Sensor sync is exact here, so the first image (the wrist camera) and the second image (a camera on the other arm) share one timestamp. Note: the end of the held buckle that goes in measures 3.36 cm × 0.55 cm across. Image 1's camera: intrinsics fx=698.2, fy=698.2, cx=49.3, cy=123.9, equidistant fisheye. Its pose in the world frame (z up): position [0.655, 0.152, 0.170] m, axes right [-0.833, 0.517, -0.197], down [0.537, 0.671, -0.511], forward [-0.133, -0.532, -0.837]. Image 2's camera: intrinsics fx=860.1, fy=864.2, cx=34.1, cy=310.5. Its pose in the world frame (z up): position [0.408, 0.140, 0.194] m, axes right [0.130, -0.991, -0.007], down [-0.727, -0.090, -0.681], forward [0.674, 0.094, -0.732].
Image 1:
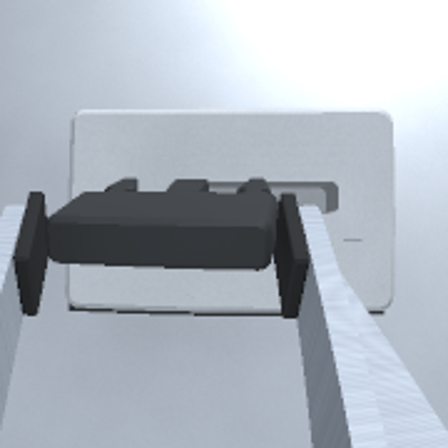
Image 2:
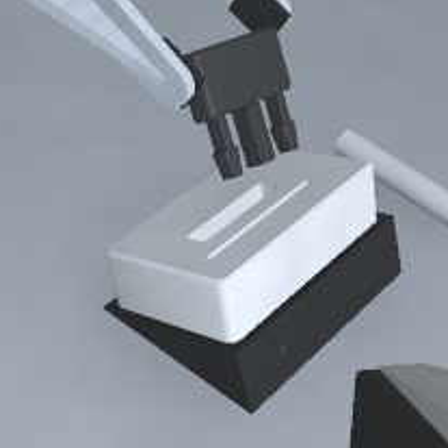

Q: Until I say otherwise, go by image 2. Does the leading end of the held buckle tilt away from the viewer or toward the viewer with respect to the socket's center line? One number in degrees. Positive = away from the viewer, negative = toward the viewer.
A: -18
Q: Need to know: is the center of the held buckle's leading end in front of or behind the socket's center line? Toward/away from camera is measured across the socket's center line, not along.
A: Behind
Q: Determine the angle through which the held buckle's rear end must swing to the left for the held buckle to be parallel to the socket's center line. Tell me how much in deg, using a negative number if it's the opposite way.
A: -8
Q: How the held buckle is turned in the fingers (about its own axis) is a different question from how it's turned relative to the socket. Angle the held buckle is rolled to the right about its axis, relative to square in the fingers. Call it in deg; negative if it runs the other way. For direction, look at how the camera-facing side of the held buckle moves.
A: 3
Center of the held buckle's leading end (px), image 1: (193, 190)
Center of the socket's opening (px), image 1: (260, 198)
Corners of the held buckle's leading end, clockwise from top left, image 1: (122, 177), (265, 177), (265, 203), (123, 202)
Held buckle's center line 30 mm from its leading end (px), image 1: (161, 232)
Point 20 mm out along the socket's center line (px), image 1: (267, 191)
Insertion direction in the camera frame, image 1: [0.22, 0.17, 0.96]
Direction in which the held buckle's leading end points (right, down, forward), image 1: [0.37, -0.14, 0.92]
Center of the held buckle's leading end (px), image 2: (262, 163)
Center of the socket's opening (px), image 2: (233, 211)
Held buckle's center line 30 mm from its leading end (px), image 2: (232, 63)
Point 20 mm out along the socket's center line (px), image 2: (223, 147)
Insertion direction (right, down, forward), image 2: [0.26, 0.82, 0.50]
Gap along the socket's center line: 8.3 mm
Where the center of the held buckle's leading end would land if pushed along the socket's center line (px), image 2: (265, 189)
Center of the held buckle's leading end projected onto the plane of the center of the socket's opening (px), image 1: (193, 193)
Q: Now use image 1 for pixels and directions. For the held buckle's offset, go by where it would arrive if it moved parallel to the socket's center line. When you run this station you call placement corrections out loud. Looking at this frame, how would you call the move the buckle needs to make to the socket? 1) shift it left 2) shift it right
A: 2
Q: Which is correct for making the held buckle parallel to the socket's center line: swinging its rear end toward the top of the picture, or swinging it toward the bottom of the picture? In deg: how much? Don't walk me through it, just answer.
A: Up, 17°
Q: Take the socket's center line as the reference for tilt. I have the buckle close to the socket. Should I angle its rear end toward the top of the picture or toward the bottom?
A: Top
